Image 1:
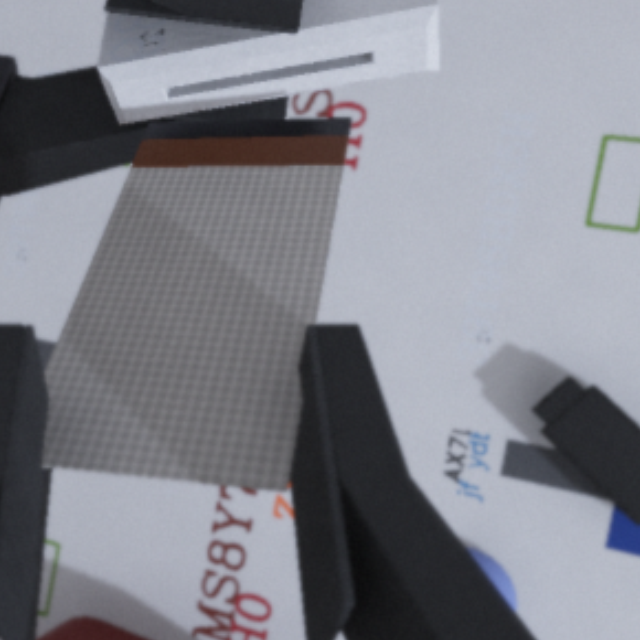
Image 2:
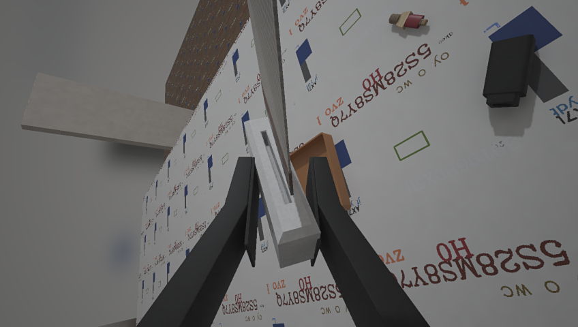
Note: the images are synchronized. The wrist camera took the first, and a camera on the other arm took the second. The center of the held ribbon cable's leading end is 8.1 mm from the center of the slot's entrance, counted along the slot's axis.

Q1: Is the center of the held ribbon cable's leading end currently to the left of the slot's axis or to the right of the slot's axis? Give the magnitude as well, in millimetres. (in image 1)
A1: Left, 2.6 mm

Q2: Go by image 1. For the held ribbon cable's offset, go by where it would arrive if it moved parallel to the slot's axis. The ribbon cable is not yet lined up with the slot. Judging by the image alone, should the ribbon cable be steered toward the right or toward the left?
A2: Toward the right

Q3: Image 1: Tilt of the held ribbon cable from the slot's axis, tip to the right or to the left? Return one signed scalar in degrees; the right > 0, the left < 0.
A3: 10

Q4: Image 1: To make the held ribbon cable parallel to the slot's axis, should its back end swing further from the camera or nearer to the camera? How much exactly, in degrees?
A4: Further, 3 degrees

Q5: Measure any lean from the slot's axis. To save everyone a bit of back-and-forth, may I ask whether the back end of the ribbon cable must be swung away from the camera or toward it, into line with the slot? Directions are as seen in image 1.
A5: Away

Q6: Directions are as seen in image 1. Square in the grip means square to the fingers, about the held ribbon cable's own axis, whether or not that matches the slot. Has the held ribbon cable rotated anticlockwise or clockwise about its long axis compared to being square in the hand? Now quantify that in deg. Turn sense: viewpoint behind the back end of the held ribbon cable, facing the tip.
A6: Anticlockwise, 13 degrees

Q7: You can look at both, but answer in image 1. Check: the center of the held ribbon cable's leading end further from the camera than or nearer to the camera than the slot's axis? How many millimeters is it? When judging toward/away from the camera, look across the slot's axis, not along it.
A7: Further, 1.2 mm

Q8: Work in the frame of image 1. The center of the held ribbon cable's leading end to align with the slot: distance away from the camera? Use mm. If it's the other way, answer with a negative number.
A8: -1.2

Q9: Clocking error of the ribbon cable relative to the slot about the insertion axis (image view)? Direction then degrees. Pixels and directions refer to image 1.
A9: CW 2 deg

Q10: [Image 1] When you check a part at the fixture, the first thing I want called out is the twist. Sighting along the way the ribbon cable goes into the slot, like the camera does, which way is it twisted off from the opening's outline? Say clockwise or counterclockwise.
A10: clockwise

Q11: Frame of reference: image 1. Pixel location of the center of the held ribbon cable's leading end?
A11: [247, 121]

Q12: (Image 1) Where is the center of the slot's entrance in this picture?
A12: [266, 77]

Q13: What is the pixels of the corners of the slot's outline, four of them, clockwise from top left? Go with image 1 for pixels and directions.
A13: [164, 90], [371, 53], [372, 64], [167, 99]

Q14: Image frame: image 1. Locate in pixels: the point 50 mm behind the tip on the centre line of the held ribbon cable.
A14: [156, 419]

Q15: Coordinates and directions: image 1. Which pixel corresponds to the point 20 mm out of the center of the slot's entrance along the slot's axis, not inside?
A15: [266, 174]

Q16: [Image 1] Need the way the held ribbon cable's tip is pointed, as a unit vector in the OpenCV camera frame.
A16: [0.22, -0.77, 0.60]

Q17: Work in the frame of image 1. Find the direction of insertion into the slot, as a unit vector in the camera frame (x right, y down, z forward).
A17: [0.04, -0.81, 0.58]

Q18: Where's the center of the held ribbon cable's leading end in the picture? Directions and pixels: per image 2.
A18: [278, 147]

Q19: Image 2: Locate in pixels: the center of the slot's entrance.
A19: [274, 162]

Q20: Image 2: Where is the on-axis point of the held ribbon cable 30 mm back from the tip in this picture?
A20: [262, 37]

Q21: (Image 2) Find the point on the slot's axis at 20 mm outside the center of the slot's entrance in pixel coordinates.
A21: [269, 103]

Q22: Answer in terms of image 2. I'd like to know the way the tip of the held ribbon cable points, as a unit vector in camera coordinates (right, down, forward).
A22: [0.05, 0.56, 0.83]

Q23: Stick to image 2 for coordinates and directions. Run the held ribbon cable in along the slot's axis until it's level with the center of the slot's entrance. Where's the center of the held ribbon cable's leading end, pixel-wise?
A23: [279, 168]

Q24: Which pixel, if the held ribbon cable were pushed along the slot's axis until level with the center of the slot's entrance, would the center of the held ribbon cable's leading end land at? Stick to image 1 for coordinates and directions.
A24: [248, 84]

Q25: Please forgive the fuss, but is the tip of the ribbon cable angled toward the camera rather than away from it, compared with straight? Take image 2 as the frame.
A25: No

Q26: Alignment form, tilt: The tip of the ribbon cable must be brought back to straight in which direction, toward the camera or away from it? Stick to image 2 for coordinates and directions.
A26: The tip must be brought back 10° toward the camera.
